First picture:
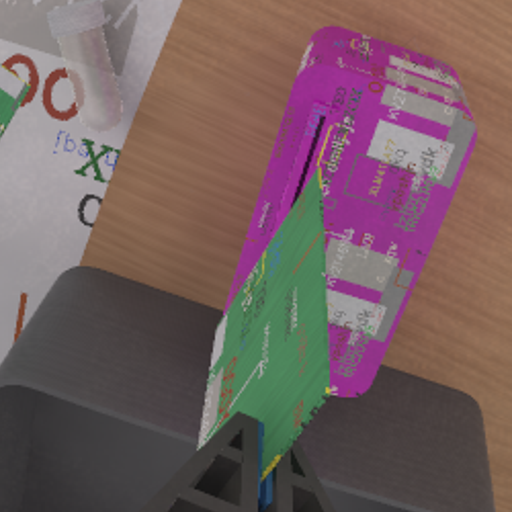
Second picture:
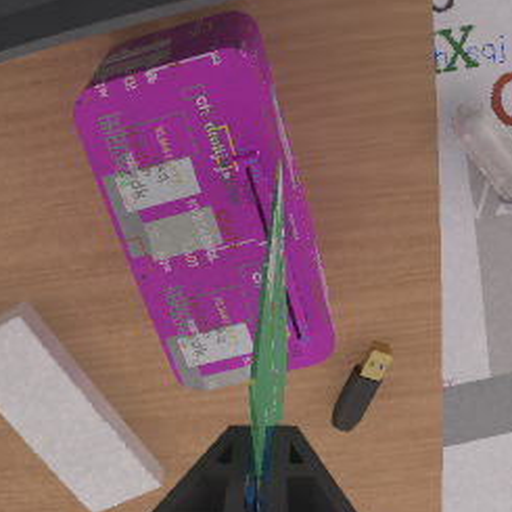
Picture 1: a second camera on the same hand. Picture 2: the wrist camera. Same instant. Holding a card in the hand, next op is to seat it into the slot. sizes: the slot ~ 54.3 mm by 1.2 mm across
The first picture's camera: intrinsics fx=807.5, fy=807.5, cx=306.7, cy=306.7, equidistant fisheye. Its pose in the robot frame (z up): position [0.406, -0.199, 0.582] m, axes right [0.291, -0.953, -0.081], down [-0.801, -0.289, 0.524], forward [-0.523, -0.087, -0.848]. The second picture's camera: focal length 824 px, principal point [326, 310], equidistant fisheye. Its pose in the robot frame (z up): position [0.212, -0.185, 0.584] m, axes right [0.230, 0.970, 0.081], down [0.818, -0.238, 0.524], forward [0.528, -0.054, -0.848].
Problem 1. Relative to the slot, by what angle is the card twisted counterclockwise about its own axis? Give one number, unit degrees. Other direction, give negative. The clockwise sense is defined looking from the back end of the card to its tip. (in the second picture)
-13

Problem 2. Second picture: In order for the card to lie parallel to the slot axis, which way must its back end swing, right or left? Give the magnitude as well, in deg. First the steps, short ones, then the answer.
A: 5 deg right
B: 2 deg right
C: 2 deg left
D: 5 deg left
Tip at [282, 257]
50 mm back along its center line: [271, 380]
If it were straight, that would be at [292, 375]
The difference has a component of 20.6 px left
At about 5.02 px/mm, that's 20.6 / 5.02 = 4.1 mm
Its back end leans asin(4.1 / 50) = 5° that way, so its tip points right
So: A

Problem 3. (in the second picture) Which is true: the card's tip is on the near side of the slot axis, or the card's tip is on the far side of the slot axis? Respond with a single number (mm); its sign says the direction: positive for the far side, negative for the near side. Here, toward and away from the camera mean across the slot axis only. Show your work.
The second picture: tip at [282, 257], slot at [274, 257]
The first picture: tip at [266, 251], slot at [292, 208]
Let g be the gap along the axis, d the offset away from the second picture's camera, and s the offset to the right in the second picture
s ≈ 2.1 mm
In the second picture it looks 0.0 mm out along the axis: 0.47 g + 0.88 d - 0.01 s = 0.0
In the first picture it looks 12.1 mm out along the axis: 0.43 g - 0.87 d - 0.25 s = 12.1
Solving: g = 14.1 mm, d = -7.5 mm
So: -7.5
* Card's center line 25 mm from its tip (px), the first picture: [261, 304]
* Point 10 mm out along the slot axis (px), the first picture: [288, 225]
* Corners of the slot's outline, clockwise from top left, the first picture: [319, 119], [324, 121], [268, 289], [264, 287]
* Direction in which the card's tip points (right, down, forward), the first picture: [0.00, -0.54, 0.84]
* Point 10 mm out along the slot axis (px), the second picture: [275, 276]
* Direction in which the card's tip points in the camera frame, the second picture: [0.00, -0.54, 0.84]
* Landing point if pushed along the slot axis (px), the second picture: [281, 232]
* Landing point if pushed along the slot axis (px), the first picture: [272, 227]
